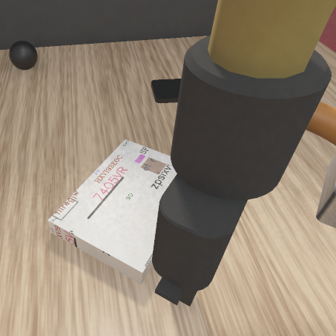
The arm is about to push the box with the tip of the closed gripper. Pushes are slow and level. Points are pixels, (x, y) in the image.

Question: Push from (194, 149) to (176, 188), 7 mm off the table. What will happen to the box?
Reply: It slides, and turns clockwise by about 10° (seen from above).
